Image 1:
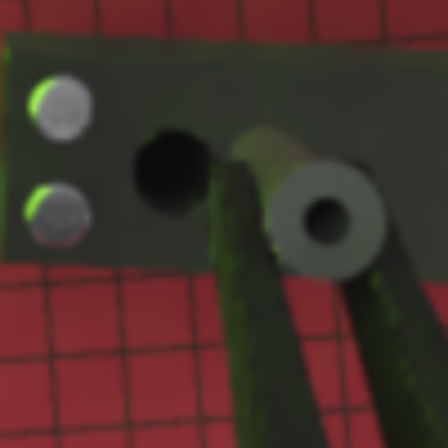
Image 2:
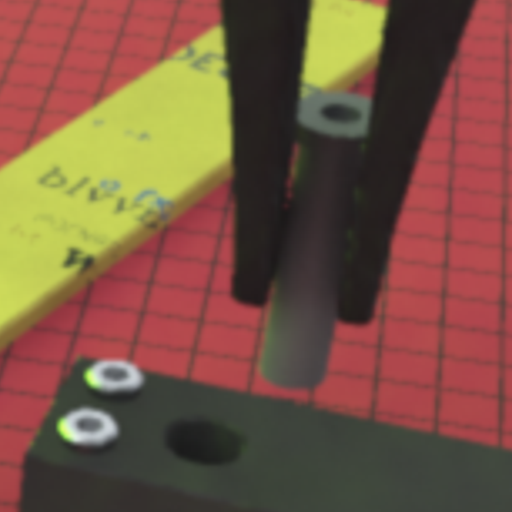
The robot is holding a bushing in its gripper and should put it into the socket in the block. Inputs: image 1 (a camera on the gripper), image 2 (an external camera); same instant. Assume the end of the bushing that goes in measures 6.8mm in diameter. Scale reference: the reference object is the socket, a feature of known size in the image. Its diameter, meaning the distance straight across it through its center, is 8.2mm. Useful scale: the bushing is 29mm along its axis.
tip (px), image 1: (266, 163)
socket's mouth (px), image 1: (175, 172)
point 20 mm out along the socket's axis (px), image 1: (202, 208)
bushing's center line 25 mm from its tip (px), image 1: (317, 212)
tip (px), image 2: (292, 371)
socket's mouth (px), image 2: (204, 439)
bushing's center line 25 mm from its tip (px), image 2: (334, 150)
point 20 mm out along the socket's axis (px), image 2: (231, 274)
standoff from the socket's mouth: 8.9 mm
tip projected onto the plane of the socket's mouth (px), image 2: (279, 442)
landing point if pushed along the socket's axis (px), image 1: (251, 149)
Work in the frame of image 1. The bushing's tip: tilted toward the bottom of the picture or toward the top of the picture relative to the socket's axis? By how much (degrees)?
0°
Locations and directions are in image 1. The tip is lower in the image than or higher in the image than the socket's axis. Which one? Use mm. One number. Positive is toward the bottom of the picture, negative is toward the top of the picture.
-2.2
